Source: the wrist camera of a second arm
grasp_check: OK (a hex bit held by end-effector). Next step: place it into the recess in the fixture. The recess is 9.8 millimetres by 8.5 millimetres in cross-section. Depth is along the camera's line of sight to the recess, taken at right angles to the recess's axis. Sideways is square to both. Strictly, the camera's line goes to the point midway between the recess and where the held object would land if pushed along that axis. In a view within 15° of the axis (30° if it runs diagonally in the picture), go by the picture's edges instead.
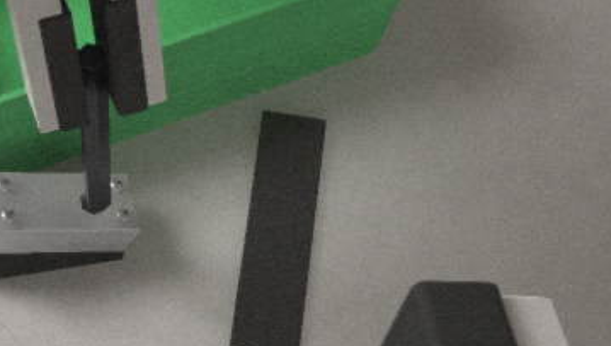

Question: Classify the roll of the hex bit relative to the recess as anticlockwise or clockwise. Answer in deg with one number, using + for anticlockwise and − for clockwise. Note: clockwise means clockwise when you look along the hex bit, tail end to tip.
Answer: 5
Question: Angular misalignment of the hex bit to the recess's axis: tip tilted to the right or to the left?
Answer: Right
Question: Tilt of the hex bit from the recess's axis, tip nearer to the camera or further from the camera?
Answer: Further
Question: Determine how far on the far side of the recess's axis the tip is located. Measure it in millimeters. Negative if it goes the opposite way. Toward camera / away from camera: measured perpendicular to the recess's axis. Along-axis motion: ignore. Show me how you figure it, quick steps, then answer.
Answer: Tip at [98, 201], recess at [92, 202]
Gap along the axis ≈ 8.6 mm
Pushed straight in, it lands at [90, 214]
Its miss has a component of 10.7 px nearer to the camera
Scale that way ≈ 2.4 px/mm
Offset = 10.7 / 2.4 = 4.5 mm
=> -4.5
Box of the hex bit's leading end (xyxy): [88, 192, 109, 211]
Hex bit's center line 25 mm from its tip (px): [96, 164]
